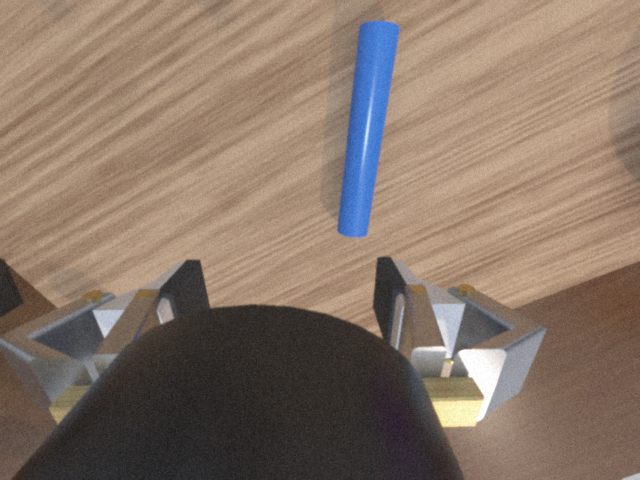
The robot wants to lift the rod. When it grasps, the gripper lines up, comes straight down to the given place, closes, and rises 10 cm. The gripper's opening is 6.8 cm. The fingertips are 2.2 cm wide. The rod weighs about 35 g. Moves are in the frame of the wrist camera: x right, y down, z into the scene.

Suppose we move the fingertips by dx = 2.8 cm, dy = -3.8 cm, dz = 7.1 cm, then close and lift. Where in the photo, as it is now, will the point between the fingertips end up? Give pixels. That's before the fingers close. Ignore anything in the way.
(344, 209)

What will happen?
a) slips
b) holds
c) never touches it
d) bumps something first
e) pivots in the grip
b
